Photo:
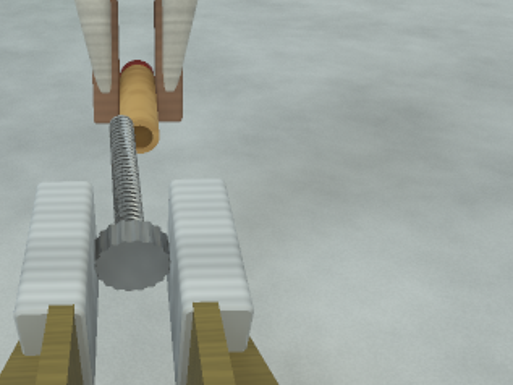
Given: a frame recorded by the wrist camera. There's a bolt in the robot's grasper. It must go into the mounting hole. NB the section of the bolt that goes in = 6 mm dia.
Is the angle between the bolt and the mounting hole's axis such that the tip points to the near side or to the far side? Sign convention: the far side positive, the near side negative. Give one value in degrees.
-3
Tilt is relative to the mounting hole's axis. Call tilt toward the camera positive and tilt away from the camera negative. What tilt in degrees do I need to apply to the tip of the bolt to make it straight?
-3°
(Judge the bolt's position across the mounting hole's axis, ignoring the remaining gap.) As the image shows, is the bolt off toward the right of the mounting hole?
No
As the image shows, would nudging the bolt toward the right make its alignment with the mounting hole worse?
No
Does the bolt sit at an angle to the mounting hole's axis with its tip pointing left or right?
Left
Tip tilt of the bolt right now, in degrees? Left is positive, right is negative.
+3°
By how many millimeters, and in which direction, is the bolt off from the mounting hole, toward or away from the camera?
4 mm toward the camera
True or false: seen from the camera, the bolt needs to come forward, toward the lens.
False
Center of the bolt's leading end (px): (121, 124)
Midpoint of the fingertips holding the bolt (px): (131, 229)
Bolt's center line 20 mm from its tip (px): (125, 178)
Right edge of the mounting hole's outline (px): (152, 136)
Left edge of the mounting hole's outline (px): (126, 137)
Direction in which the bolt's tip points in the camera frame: [-0.06, -0.70, 0.71]
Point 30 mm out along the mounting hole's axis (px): (143, 218)
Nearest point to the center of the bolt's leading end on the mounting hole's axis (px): (139, 137)
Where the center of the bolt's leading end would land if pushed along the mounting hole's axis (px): (121, 123)
